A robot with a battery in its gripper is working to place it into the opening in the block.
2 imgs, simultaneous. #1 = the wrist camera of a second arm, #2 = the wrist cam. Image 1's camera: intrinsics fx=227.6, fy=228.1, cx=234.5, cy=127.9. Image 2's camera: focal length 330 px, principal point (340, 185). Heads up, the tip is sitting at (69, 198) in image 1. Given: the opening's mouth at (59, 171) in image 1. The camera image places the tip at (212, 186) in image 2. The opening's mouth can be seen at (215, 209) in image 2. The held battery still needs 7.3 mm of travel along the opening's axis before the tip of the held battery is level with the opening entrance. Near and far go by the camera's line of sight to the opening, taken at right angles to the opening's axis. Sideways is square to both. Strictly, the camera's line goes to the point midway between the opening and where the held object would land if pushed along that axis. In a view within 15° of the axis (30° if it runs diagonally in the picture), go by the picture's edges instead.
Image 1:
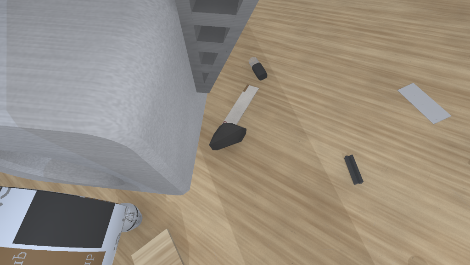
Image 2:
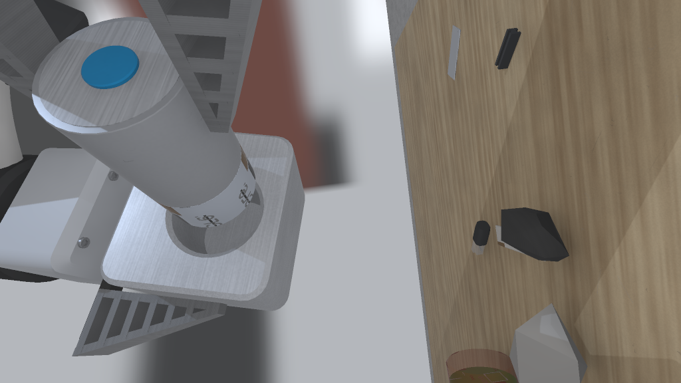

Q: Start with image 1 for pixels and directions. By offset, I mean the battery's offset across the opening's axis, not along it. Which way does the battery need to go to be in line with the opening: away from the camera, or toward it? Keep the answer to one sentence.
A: It needs to go away from the camera.
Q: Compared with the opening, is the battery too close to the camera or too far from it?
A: Too close
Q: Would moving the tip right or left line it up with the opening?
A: left
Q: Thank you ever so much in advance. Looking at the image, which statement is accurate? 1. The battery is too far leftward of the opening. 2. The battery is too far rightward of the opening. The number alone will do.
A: 2
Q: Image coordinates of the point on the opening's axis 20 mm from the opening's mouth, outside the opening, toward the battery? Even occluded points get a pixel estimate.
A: (27, 244)
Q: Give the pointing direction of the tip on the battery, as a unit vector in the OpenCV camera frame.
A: [0.10, -0.90, 0.43]
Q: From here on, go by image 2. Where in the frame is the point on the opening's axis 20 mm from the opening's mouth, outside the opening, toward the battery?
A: (194, 188)
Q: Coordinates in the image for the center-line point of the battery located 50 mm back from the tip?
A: (140, 102)
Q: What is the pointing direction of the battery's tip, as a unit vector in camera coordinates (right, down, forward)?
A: [0.00, 0.42, 0.91]
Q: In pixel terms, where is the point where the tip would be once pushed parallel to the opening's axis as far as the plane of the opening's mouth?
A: (218, 193)
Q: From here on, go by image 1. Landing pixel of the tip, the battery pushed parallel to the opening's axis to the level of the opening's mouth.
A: (79, 173)
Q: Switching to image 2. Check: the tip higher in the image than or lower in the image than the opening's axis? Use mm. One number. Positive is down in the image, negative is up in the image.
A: -6.6
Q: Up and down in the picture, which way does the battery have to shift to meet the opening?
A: Down
